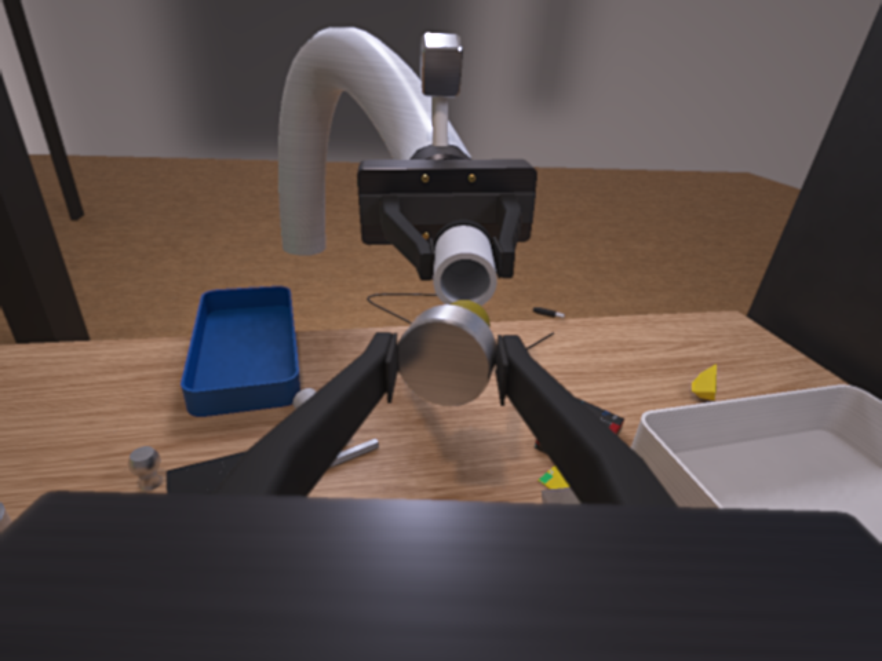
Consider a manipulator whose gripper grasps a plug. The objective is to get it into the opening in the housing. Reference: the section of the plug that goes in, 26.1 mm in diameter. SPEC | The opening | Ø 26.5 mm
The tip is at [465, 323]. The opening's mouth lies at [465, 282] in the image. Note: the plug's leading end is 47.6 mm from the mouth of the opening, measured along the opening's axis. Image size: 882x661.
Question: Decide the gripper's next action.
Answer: Tilt the plug's back end 14° right and 8° away from the camera, pivoting on its tip. Shift the plug 1 mm right and 3 mm away from the camera. Then guide it straight in.
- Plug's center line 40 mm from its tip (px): [442, 364]
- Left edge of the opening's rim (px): [440, 284]
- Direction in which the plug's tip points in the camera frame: [0.26, -0.39, 0.88]
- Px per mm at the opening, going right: 1.9
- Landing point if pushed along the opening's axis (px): [462, 277]
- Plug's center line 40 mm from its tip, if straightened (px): [469, 377]
